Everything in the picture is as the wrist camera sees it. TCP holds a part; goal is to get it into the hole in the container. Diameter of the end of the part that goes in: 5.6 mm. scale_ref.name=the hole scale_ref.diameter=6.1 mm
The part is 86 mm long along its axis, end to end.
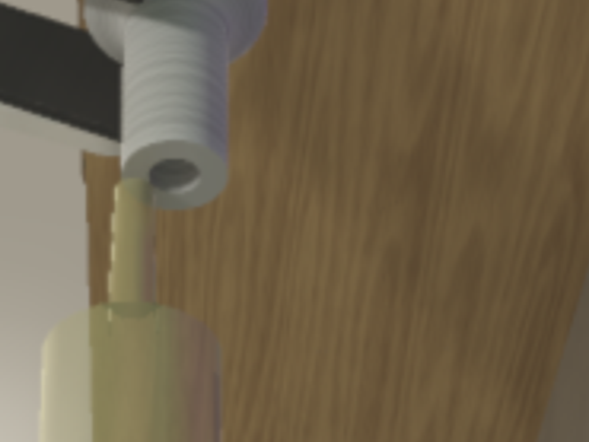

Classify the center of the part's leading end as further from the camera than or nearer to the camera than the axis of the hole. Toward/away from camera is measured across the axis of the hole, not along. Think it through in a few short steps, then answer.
Tip at (134, 190), hole at (174, 175)
Gap along the axis ≈ 0.2 mm
Pushed straight in, it lands at (134, 188)
Its miss has a component of 13.6 px further from the camera
Scale that way ≈ 5.64 px/mm
Offset = 13.6 / 5.64 = 2.4 mm
Final answer: Further
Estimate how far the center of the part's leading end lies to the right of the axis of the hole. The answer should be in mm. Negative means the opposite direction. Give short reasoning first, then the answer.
Tip at (134, 190), hole at (174, 175)
Gap along the axis ≈ 0.2 mm
Pushed straight in, it lands at (134, 188)
Its miss has a component of 40.1 px to the left
Scale that way ≈ 8.63 px/mm
Offset = 40.1 / 8.63 = 4.6 mm
Final answer: -4.6
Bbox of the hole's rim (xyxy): [148, 158, 200, 192]
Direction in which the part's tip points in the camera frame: [0.00, -0.89, 0.45]
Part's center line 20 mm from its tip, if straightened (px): (131, 331)
